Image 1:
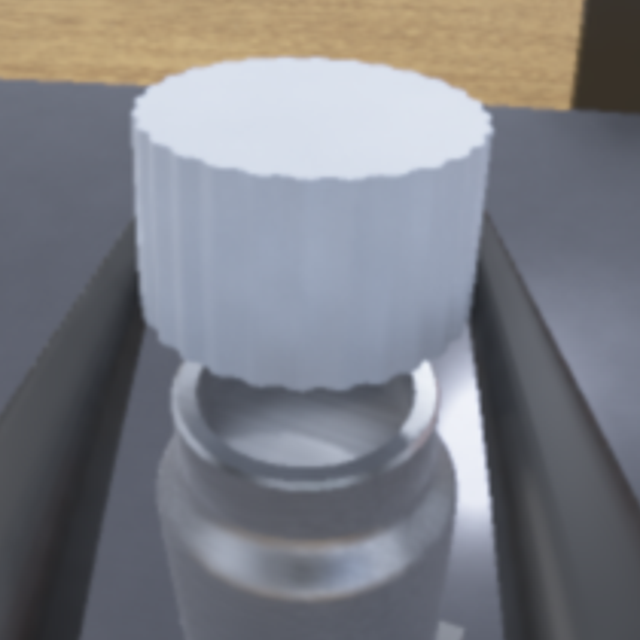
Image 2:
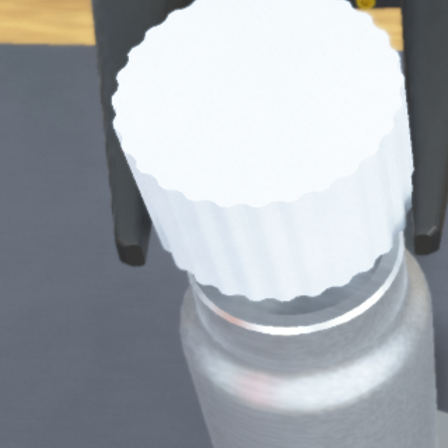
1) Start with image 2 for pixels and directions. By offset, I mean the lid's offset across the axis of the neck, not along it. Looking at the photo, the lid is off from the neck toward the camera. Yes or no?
Yes
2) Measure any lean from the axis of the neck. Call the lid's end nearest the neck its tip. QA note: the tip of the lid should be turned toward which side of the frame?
Left
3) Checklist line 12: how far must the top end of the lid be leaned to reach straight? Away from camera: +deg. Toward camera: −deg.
6°
